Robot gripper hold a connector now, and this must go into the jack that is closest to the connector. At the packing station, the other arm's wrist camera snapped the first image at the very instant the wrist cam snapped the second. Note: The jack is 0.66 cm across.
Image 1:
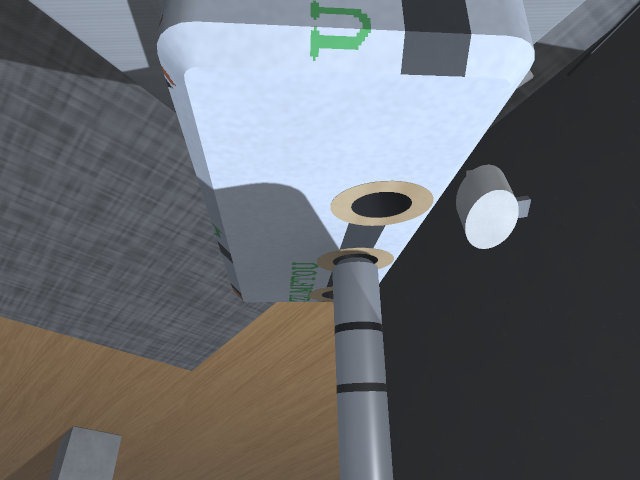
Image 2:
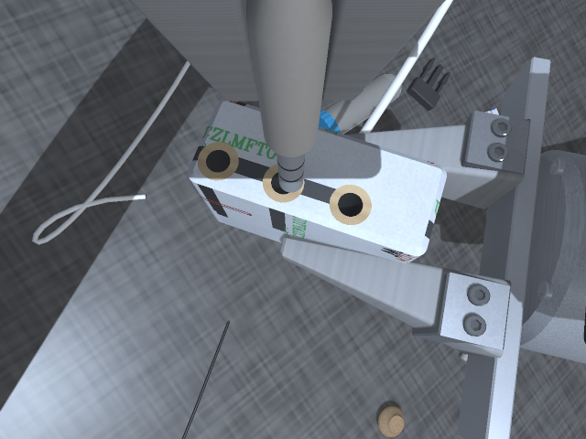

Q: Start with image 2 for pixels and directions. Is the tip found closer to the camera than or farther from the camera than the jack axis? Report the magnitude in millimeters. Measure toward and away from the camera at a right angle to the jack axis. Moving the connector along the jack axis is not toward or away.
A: Closer, 0.3 mm

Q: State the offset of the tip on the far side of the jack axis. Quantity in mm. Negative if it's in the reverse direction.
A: -0.3
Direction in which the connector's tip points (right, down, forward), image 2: [0.00, 0.25, 0.97]
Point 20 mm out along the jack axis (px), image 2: (281, 152)
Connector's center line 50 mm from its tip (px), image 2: (289, 74)
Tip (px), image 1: (354, 262)
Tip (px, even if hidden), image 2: (291, 182)

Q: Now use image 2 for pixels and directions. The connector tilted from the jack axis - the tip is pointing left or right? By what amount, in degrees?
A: 0°
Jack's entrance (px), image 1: (355, 261)
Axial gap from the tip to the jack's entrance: 0.9 mm
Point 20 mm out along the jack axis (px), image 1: (363, 406)
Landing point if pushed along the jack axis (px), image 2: (291, 183)
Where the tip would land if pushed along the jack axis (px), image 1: (354, 256)
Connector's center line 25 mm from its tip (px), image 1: (365, 457)
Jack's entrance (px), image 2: (283, 182)
